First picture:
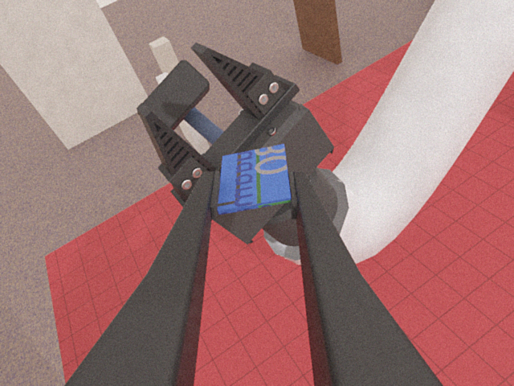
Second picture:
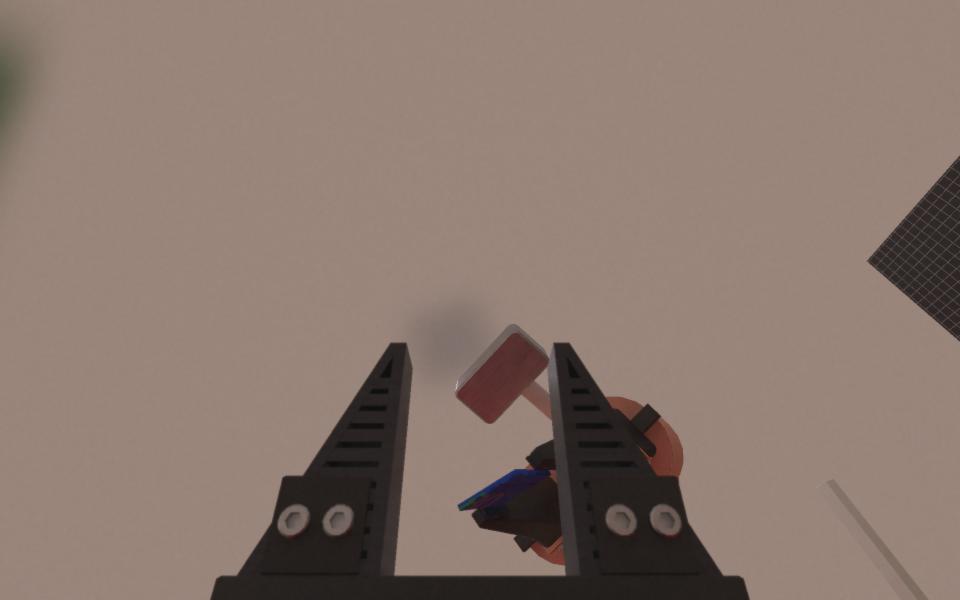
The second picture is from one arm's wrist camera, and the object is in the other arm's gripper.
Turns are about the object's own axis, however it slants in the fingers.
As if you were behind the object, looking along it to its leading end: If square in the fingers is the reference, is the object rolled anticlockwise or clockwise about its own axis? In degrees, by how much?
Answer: Anticlockwise, 13.0°
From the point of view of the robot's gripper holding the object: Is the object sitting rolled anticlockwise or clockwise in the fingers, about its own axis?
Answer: Anticlockwise
